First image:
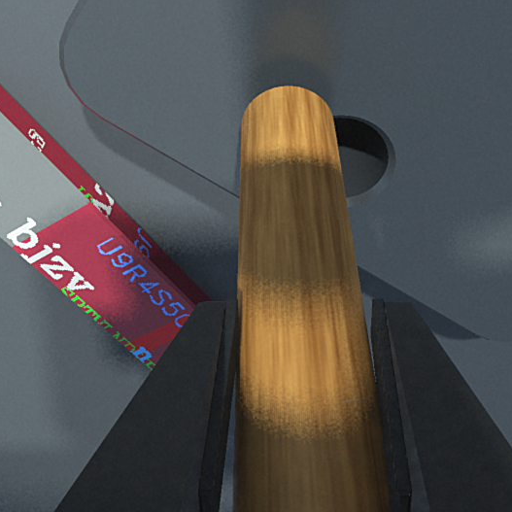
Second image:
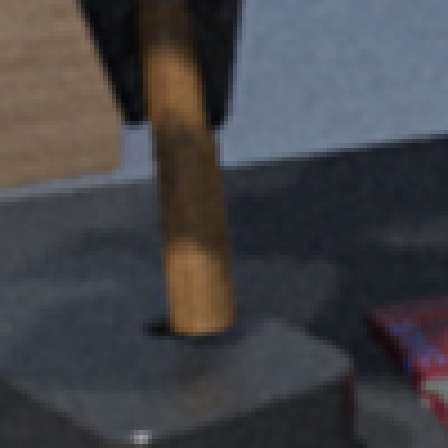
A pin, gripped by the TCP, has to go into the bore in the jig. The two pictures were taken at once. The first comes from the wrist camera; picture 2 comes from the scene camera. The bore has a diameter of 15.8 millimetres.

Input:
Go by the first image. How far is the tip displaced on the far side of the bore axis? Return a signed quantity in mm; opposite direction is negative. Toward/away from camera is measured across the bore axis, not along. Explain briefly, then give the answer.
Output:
The first image: tip at (287, 127), bore at (340, 163)
The second image: tip at (204, 320), bore at (184, 324)
Let g be the gap along the axis, d the offset away from the first image's camera, and s the offset to the right in the first image
s ≈ -8.1 mm
In the first image it looks -5.7 mm out along the axis: 0.56 g + 0.83 d + 0.05 s = -5.7
In the second image it looks 0.5 mm out along the axis: 0.94 g + 0.32 d + 0.12 s = 0.5
Solving: g = 4.9 mm, d = -9.7 mm
Answer: -9.7
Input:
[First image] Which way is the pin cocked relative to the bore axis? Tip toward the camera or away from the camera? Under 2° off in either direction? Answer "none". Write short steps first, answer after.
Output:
Tip at (287, 127)
50 mm back along its center line: (305, 384)
If it were straight, that would be at (277, 391)
The difference has a component of 6.4 px toward the camera
At about 6.52 px/mm, that's 6.4 / 6.52 = 1.0 mm
Its tail end leans asin(1.0 / 50) = 1° that way, so its tip points away from the camera
Answer: none
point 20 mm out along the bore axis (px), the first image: (344, 242)
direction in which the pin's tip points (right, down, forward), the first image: [-0.05, -0.61, 0.79]
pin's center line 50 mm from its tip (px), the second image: (178, 87)
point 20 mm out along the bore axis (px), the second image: (180, 233)
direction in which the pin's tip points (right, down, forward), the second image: [0.10, 0.99, 0.06]
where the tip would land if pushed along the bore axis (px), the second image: (205, 343)
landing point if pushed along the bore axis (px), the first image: (288, 111)
